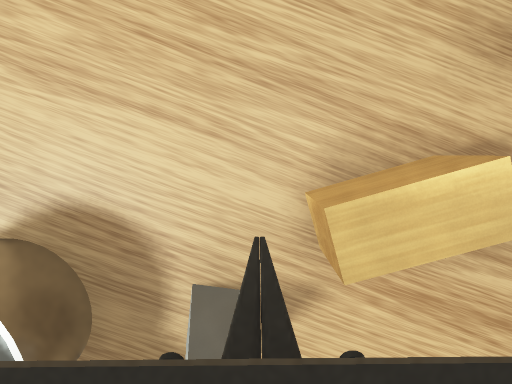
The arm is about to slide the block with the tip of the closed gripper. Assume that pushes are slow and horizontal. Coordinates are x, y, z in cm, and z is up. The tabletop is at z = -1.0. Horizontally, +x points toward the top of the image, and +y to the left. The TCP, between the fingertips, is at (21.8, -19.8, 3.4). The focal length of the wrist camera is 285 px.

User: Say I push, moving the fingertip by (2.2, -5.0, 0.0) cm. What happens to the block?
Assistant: It slides, and turns clockwise by about 15° (seen from above).

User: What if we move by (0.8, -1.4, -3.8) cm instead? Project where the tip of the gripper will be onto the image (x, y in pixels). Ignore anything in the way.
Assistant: (282, 213)

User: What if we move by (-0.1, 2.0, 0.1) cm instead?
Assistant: (215, 251)

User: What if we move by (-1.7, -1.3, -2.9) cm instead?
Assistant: (282, 259)

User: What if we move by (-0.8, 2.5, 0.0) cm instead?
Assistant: (205, 265)
